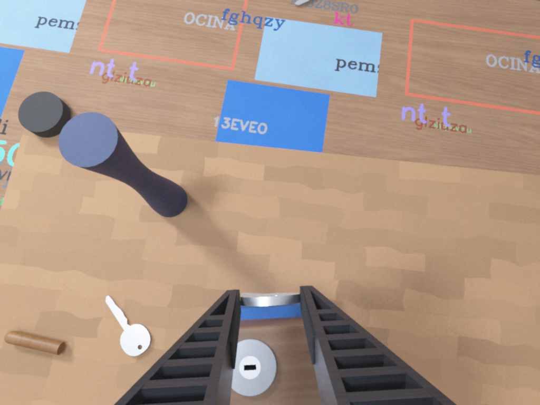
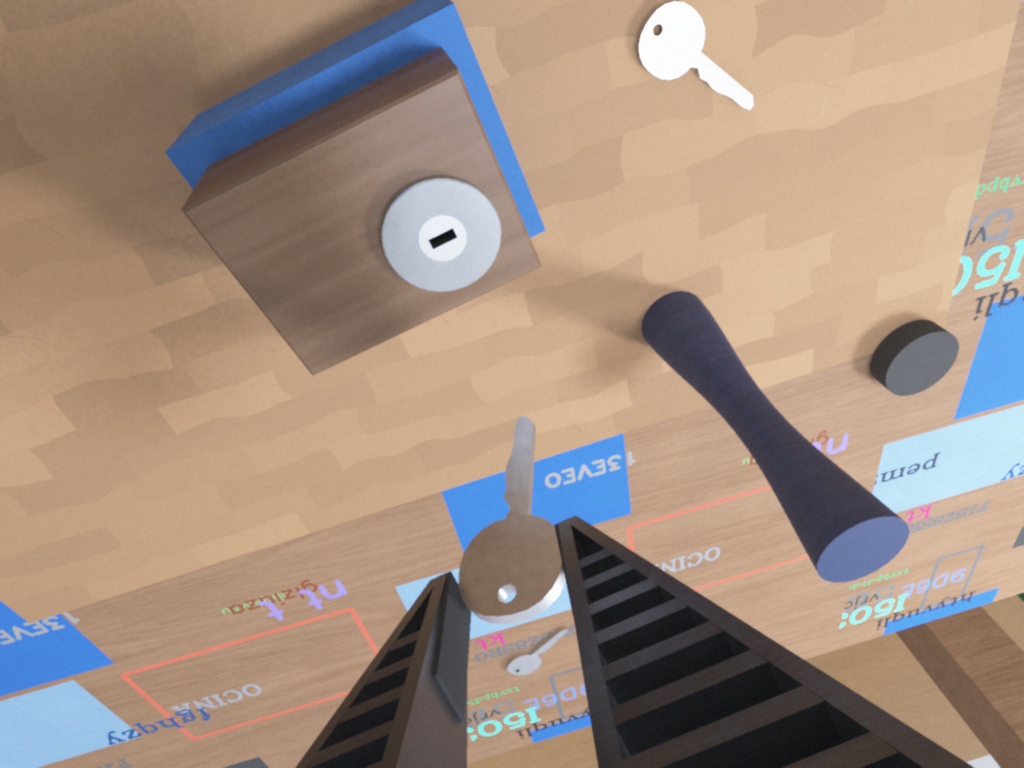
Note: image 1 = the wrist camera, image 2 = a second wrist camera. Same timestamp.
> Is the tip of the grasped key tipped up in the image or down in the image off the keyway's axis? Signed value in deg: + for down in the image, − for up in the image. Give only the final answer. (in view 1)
1
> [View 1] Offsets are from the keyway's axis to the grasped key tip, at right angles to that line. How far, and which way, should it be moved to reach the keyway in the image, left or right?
1.2 mm right
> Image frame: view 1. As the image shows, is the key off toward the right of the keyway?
No
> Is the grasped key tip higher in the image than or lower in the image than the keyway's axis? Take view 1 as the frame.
Higher
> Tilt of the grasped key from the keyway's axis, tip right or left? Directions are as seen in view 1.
Left
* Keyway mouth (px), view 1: [250, 367]
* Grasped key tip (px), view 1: [245, 295]
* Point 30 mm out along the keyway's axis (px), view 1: [246, 383]
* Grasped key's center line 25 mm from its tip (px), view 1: [257, 297]
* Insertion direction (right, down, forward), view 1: [0.00, 0.21, 0.98]
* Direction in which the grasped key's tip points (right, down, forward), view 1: [-0.29, 0.22, 0.93]
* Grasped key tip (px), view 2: [523, 419]
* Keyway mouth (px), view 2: [442, 238]
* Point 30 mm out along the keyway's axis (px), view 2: [458, 290]
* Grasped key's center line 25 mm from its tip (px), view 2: [517, 494]
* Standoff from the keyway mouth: 29.4 mm
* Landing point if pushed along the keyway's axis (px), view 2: [502, 359]
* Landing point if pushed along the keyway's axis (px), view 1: [248, 292]
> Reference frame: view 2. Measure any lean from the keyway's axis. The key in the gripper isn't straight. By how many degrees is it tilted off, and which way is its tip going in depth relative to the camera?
3°, tip toward the camera
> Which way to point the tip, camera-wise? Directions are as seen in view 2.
Away from the camera.
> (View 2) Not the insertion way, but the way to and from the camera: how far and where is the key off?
42.8 mm too far from the camera
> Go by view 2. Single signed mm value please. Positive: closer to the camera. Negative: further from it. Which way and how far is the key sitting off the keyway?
-42.8
